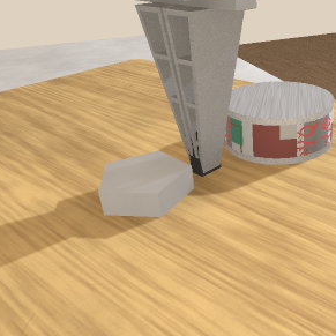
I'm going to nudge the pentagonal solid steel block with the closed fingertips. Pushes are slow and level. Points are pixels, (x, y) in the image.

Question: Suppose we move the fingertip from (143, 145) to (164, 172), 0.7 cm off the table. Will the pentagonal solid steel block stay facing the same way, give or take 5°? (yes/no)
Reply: no
